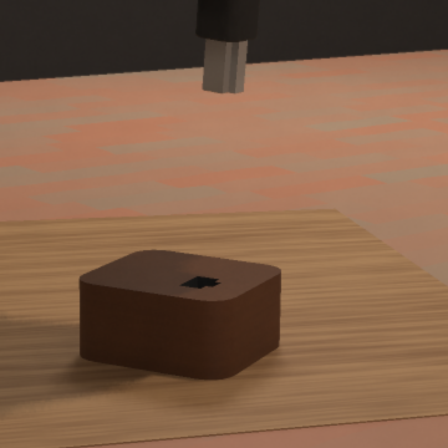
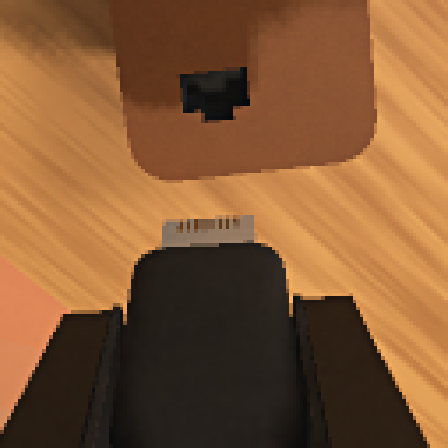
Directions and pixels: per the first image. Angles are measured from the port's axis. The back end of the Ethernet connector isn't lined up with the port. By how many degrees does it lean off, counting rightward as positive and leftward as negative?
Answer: +4°
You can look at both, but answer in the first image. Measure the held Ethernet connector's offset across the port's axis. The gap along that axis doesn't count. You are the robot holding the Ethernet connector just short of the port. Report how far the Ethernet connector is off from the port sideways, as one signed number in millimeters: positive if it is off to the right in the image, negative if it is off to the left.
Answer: +5.9 mm
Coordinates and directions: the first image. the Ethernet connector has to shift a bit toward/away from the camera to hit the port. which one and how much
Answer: away, 3.5 mm
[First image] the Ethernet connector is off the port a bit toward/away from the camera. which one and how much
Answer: toward, 3.5 mm
